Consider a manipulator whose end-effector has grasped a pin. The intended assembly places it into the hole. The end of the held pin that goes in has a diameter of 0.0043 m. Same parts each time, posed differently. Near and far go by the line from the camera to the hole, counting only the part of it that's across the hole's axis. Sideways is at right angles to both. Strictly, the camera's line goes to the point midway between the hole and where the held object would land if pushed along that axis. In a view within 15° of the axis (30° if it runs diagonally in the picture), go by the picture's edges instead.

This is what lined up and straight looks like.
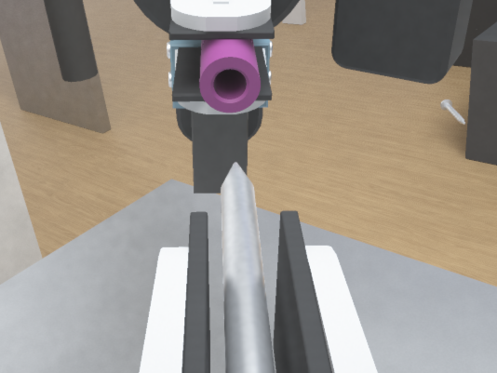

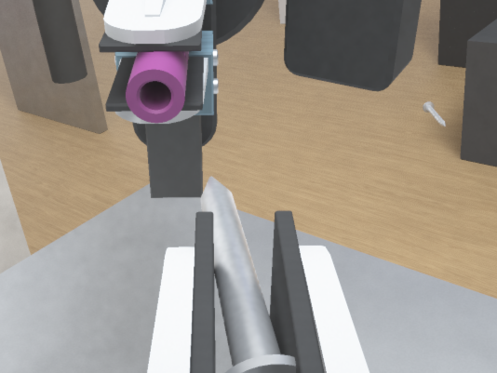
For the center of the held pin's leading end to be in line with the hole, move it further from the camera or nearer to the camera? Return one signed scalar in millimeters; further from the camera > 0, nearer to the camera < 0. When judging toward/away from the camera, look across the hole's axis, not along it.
2.1
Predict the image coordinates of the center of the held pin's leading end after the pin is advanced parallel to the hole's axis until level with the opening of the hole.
[211, 91]

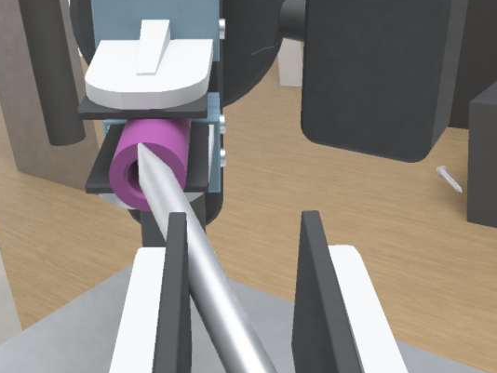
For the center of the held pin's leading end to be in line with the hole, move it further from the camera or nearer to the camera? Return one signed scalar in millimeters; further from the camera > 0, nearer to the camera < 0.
6.3
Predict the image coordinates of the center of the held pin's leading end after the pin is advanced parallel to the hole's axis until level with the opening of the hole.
[142, 134]

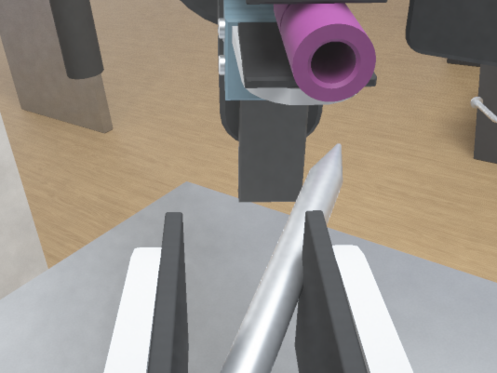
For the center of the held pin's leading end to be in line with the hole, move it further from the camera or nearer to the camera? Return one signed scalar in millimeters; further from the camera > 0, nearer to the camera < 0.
-8.6
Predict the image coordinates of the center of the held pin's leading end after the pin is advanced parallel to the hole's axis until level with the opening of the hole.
[332, 127]

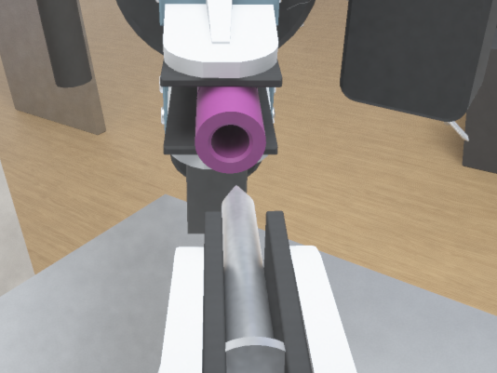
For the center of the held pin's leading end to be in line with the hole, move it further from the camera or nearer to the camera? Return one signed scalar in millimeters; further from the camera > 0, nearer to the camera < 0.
-2.4
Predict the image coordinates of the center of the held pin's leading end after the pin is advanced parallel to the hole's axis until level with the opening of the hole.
[234, 156]

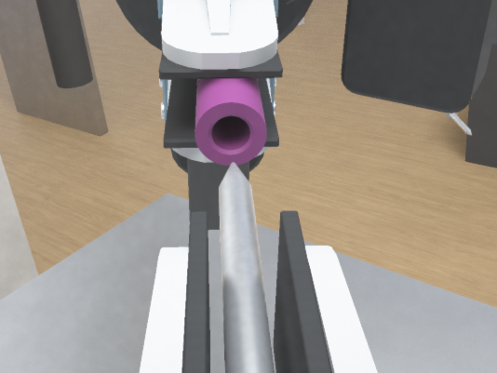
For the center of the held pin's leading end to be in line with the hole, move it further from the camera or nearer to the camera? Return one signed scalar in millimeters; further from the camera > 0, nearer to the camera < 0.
-0.1
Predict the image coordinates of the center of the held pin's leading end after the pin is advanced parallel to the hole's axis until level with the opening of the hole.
[231, 135]

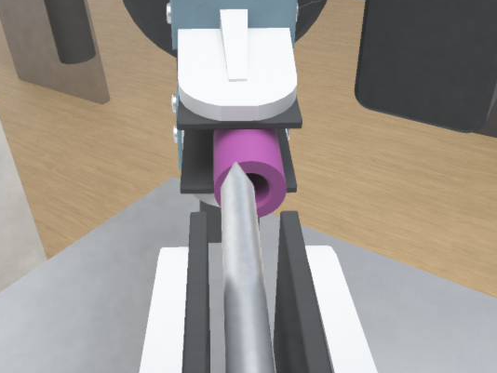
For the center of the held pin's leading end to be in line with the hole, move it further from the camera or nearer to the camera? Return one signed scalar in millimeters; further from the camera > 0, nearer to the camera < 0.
7.1
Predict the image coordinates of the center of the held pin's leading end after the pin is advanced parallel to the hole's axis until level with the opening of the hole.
[234, 152]

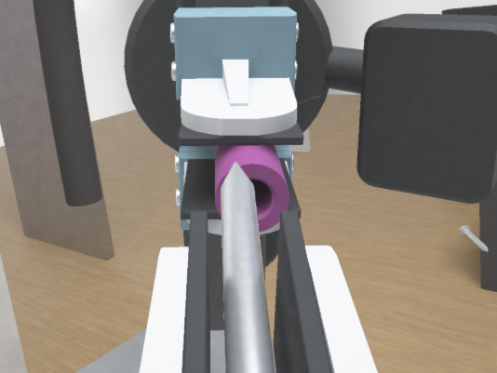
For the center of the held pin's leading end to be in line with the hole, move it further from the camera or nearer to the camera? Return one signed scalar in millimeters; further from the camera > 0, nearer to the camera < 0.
6.3
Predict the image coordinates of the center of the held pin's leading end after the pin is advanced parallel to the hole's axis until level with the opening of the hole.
[235, 159]
